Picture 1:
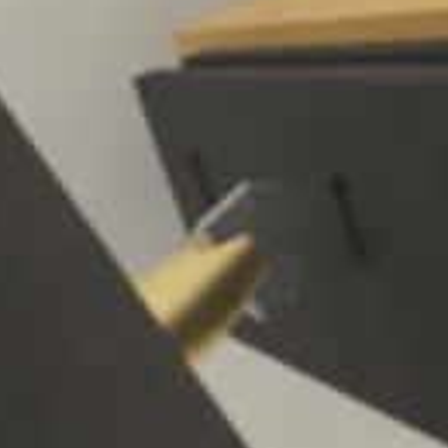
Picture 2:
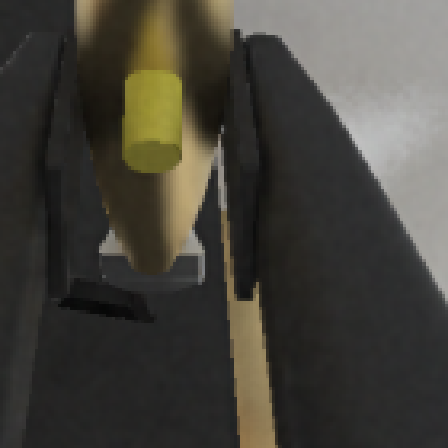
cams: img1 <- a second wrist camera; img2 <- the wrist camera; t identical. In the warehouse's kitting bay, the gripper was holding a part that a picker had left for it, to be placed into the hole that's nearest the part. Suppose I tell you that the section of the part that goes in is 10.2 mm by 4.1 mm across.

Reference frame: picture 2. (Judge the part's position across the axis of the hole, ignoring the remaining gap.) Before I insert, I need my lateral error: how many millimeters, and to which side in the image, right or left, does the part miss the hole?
3.9 mm, right
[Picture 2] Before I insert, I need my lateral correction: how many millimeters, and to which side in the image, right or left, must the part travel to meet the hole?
3.9 mm, left
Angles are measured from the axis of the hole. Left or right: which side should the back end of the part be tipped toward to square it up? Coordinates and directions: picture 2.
Right
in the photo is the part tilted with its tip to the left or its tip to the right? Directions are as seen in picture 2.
right
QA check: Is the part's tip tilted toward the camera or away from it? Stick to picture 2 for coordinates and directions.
The tip is tilted 17° away from the camera.
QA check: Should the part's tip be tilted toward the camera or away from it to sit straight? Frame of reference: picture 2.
The tip should be tilted 17° toward the camera.
